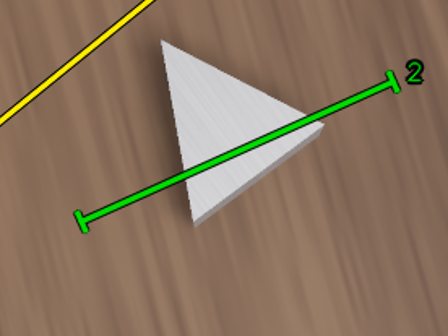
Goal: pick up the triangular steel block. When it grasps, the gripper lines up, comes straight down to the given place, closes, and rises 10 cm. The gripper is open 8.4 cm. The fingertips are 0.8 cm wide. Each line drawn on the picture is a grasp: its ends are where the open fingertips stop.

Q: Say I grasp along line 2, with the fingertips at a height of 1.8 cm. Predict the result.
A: It's held firmly, and lifts cleanly.
